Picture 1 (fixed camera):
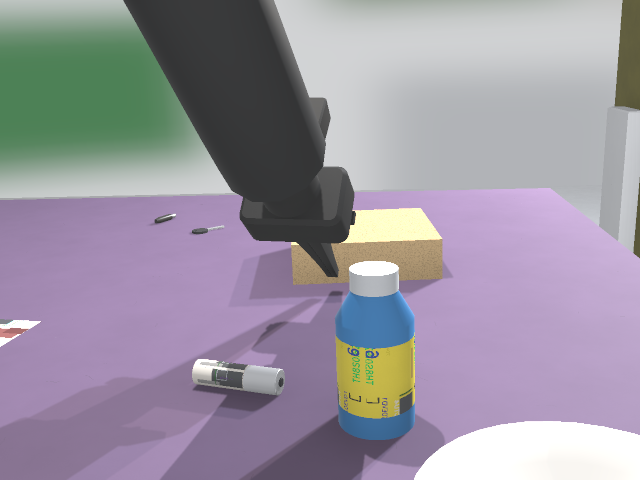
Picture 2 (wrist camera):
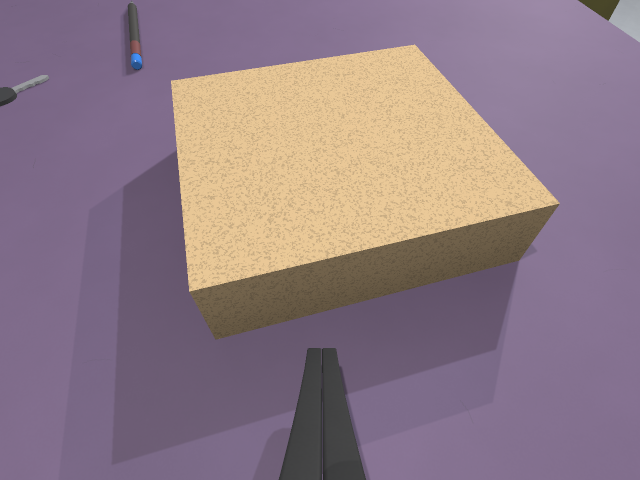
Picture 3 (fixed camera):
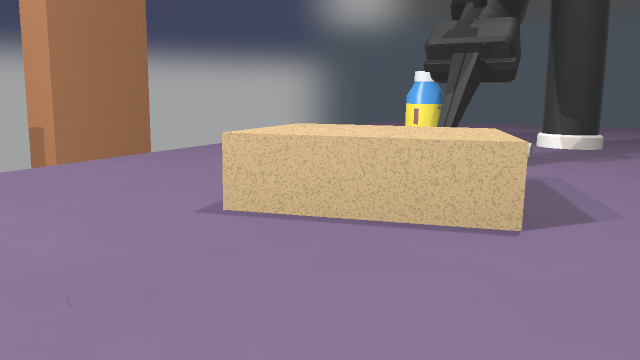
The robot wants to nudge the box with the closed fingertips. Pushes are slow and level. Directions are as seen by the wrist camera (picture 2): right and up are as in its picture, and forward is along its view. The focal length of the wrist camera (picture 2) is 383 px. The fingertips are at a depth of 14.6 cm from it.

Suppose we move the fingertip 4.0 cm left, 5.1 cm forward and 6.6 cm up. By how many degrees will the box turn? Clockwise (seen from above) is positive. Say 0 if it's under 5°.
27
